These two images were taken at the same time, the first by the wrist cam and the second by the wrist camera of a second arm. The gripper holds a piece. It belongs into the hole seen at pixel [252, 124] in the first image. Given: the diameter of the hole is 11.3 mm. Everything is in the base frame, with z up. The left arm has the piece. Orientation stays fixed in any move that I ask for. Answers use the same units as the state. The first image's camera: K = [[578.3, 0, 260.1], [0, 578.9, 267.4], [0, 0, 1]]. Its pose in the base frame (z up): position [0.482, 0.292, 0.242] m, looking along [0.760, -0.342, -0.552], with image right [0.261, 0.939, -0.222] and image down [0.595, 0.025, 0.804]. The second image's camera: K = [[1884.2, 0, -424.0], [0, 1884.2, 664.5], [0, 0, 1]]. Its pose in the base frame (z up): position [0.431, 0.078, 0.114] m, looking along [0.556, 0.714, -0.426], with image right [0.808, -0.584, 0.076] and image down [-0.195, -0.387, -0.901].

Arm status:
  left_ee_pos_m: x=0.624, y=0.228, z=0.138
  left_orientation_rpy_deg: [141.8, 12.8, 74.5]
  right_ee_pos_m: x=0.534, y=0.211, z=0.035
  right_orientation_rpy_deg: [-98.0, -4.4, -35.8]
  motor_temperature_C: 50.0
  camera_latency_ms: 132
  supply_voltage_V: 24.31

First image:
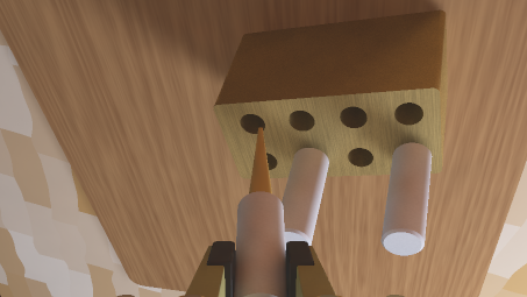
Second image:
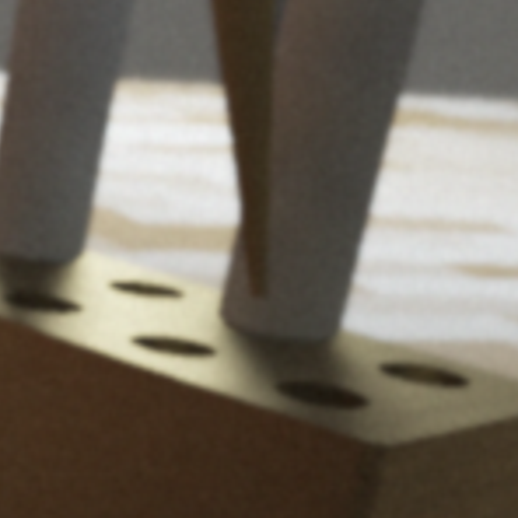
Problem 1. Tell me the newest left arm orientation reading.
[141.8, 12.8, 74.5]
